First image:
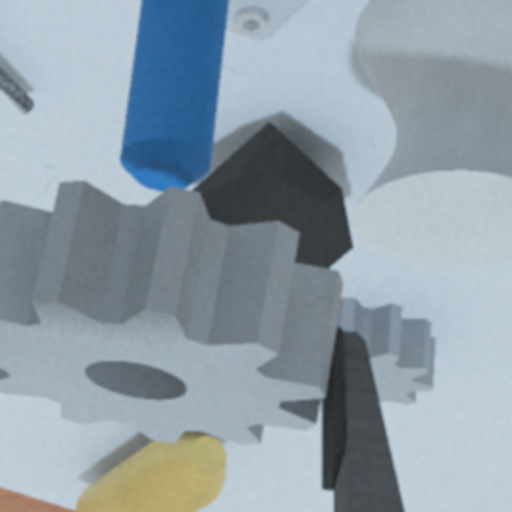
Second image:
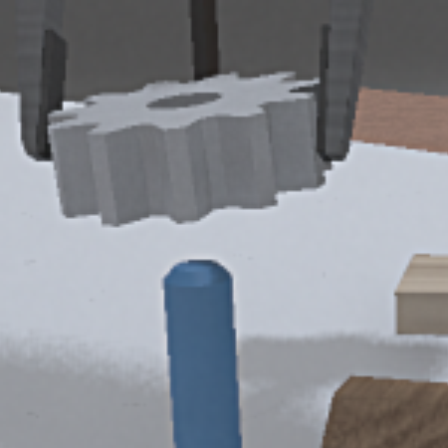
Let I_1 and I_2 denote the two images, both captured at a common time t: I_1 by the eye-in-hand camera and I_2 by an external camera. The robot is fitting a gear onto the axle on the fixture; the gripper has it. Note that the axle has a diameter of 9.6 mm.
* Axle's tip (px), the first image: (163, 177)
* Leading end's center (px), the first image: (157, 271)
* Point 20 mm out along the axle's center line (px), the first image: (141, 351)
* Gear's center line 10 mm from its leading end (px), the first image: (139, 361)
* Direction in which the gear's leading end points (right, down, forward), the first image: [0.21, -0.94, 0.28]
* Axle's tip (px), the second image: (196, 265)
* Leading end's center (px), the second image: (196, 187)
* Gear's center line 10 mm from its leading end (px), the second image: (186, 116)
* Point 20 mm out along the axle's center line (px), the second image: (187, 122)
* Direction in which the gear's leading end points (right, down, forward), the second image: [0.12, 0.96, 0.27]
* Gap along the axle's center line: 11 mm
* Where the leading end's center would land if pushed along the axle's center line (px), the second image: (201, 265)
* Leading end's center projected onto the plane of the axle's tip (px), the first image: (169, 177)
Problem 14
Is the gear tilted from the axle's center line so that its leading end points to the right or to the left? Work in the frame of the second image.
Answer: Right
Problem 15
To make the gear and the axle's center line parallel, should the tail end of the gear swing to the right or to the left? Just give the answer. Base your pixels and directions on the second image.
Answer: Right
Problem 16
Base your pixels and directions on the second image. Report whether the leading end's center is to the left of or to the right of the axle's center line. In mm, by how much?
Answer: Right, 1 mm
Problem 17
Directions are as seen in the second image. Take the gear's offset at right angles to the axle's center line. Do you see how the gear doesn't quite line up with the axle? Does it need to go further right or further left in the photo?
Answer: It needs to go further left.
